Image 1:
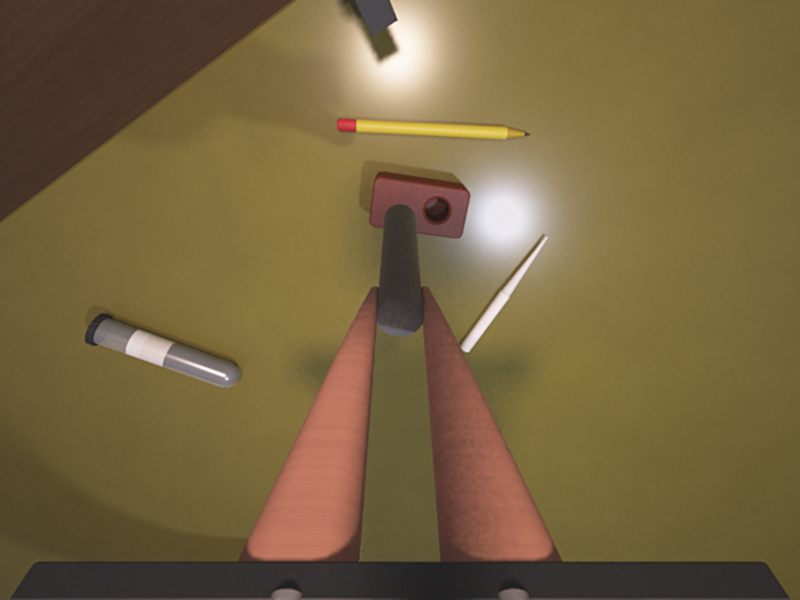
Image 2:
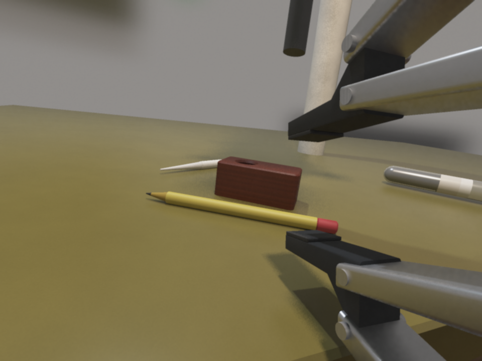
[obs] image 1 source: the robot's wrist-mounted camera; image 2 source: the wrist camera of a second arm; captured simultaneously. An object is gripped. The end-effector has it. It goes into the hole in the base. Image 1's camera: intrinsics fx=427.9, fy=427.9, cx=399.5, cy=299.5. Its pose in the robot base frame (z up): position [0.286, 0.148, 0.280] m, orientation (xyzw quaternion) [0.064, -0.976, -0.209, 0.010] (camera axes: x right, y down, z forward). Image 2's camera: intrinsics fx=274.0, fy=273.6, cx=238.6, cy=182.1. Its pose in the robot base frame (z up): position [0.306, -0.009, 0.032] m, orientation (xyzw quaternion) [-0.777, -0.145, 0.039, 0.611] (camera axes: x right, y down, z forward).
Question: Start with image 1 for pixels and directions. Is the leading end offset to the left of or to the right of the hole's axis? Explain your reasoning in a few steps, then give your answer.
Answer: Leading end at (400, 219), hole at (437, 210)
Gap along the axis ≈ 82.5 mm
Pushed straight in, it lands at (400, 189)
Its miss has a component of 36.8 px left
Scale that way ≈ 1.5 px/mm
Offset = 36.8 / 1.5 = 24.5 mm
Answer: Left
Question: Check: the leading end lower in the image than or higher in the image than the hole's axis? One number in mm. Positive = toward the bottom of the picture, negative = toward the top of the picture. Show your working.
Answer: Leading end at (400, 219), hole at (437, 210)
Gap along the axis ≈ 82.5 mm
Pushed straight in, it lands at (400, 189)
Its miss has a component of 21.1 px toward the top of the picture
Scale that way ≈ 1.51 px/mm
Offset = 21.1 / 1.51 = 14.0 mm
Answer: -14.0
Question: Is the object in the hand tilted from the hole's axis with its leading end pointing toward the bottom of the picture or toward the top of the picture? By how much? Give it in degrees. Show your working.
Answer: Leading end at (400, 219)
50 mm back along its center line: (400, 269)
If it were straight, that would be at (399, 250)
The difference has a component of 19.2 px toward the bottom of the picture
At about 2.49 px/mm, that's 19.2 / 2.49 = 7.7 mm
Its tail end leans asin(7.7 / 50) = 9° that way, so its leading end points toward the top of the picture
Answer: 9° up
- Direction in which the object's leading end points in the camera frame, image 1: [0.00, -0.55, 0.84]
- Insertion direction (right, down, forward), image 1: [0.01, -0.41, 0.91]
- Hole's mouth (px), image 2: (246, 162)
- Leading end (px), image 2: (294, 52)
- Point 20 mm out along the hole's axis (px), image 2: (249, 137)
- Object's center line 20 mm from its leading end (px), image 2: (298, 22)
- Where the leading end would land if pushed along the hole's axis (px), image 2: (275, 169)
